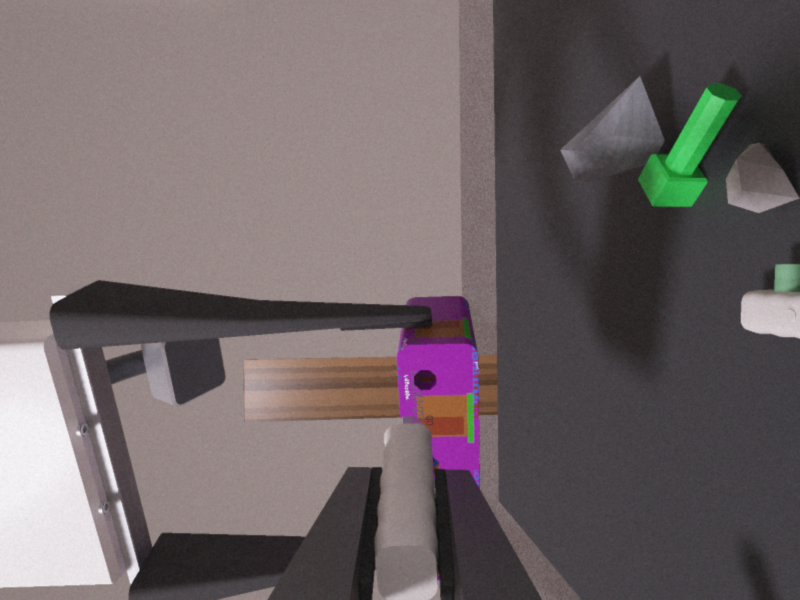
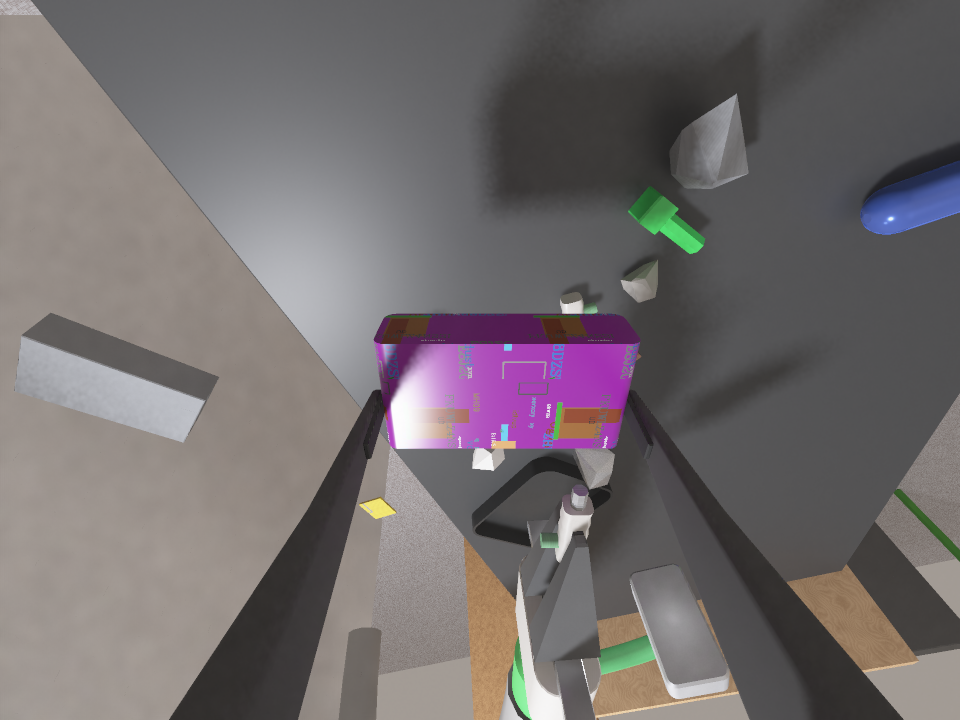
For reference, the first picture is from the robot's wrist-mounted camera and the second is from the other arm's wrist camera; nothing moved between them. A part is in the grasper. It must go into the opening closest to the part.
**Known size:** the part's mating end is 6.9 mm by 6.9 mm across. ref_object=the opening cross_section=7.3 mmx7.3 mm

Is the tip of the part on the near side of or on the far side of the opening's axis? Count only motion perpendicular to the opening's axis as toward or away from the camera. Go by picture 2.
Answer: near side

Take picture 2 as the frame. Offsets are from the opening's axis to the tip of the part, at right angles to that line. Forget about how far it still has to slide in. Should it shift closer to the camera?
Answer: No

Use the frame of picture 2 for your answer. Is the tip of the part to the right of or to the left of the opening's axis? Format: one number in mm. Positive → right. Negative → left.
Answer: 2

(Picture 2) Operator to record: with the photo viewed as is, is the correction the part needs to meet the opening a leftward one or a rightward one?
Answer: Leftward

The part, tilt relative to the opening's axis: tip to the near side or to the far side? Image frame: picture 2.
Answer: near side

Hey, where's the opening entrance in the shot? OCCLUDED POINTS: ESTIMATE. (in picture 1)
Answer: (425, 380)

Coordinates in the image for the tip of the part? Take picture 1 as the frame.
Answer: (409, 426)

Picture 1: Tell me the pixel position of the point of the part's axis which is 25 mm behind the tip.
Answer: (408, 485)

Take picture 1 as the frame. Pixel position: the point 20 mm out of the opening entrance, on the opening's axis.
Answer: (423, 411)

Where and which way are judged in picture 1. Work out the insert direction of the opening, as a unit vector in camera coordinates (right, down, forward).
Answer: [0.07, -0.32, 0.94]

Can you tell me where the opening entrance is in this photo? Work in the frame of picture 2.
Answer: (584, 434)

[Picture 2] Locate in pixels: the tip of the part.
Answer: (580, 490)

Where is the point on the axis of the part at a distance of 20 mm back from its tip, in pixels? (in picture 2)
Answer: (575, 517)

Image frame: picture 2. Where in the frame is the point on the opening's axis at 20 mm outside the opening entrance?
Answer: (578, 468)

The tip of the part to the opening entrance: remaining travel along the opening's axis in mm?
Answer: 30 mm

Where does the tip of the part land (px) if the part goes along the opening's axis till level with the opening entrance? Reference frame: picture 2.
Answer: (589, 440)

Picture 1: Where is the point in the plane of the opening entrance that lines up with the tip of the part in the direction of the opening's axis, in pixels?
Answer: (413, 377)

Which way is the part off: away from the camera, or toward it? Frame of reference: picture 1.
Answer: toward

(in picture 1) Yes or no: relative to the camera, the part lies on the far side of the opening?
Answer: No
